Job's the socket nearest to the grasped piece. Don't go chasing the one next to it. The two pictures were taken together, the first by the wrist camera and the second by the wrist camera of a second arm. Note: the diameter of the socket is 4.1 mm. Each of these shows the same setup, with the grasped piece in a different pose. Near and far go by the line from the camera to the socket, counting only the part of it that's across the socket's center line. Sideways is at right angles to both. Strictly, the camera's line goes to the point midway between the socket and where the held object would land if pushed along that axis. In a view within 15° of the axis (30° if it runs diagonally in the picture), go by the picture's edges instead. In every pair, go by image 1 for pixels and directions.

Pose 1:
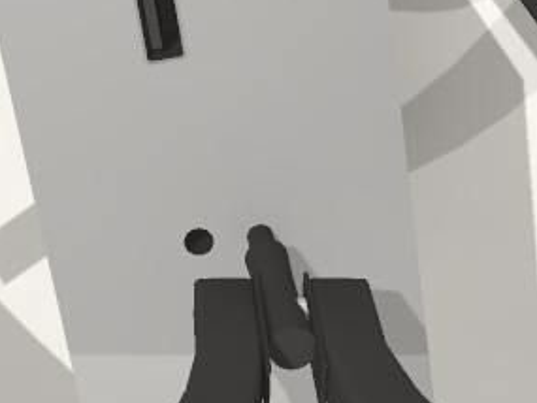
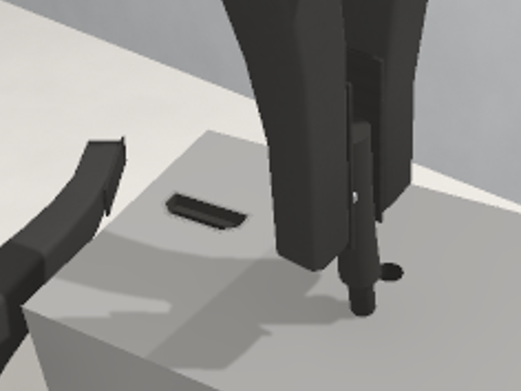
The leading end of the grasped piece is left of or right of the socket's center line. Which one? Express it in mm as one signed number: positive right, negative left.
8.4
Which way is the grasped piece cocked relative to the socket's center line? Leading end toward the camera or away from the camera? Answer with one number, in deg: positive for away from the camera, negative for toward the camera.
-2
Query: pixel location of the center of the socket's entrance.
[198, 241]
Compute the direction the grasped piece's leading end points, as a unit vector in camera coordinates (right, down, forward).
[-0.06, -0.44, 0.89]
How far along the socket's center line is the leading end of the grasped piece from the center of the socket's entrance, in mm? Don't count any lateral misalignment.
0.3 mm

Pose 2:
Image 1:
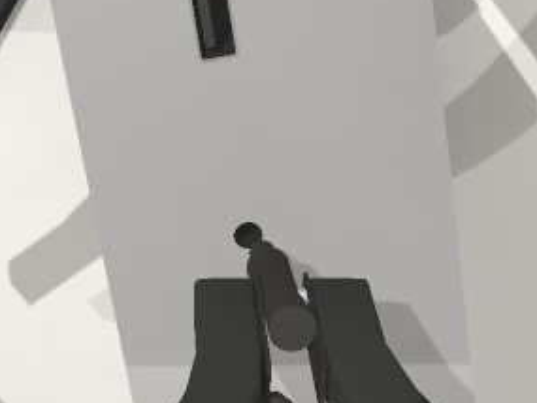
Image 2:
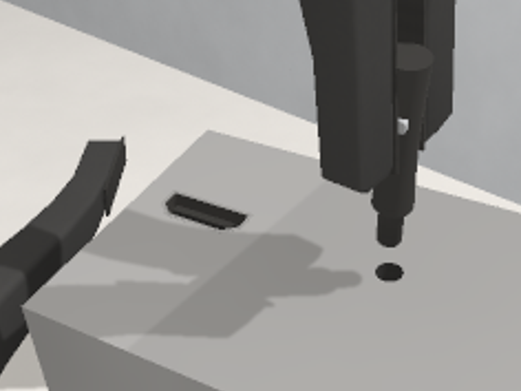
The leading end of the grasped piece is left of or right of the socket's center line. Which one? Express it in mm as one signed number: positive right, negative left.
1.4
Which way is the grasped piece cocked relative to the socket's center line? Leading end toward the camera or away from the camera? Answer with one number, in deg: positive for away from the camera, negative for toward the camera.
6
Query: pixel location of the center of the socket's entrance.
[248, 235]
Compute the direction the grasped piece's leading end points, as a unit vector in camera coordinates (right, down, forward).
[-0.05, -0.29, 0.95]
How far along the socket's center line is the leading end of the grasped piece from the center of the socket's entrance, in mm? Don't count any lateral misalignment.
7.7 mm

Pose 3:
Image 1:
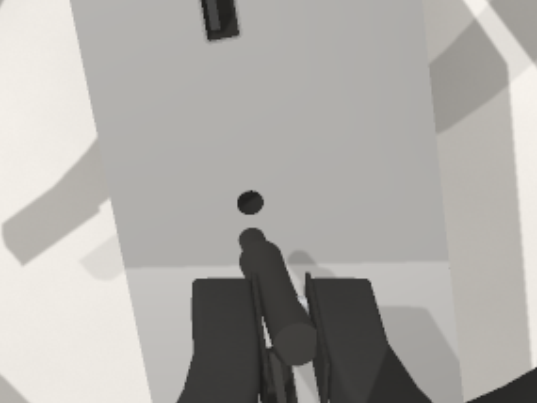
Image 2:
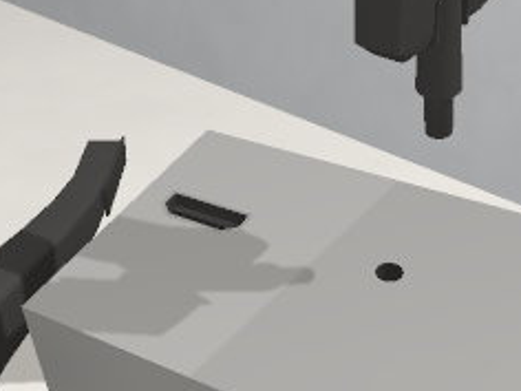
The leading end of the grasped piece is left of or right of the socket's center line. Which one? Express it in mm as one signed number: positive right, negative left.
-1.1
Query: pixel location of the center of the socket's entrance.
[250, 202]
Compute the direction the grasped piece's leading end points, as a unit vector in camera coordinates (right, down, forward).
[-0.12, -0.42, 0.90]
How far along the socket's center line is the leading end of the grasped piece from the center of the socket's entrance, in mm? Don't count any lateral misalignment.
25.6 mm

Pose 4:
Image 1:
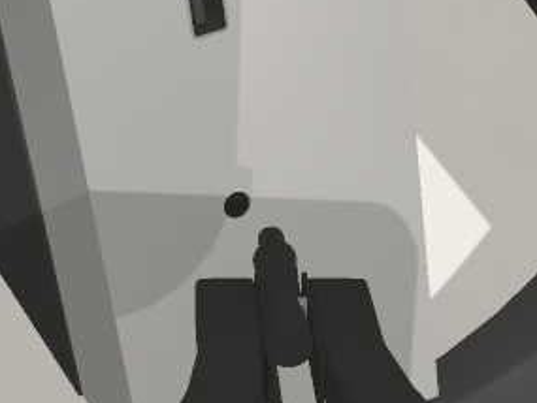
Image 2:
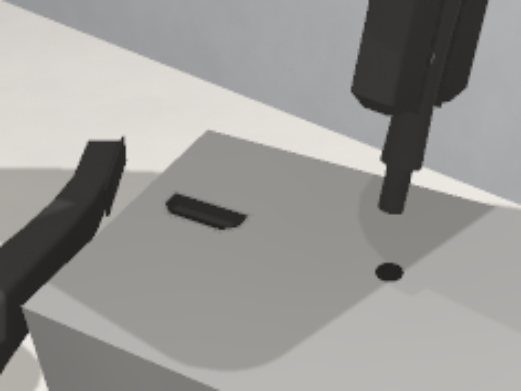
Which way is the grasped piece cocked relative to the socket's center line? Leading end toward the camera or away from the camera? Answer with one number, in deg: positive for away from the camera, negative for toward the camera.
15
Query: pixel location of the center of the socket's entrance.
[236, 205]
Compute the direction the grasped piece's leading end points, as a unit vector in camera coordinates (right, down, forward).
[0.00, -0.43, 0.90]
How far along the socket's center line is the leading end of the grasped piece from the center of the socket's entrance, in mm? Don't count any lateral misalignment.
11.7 mm
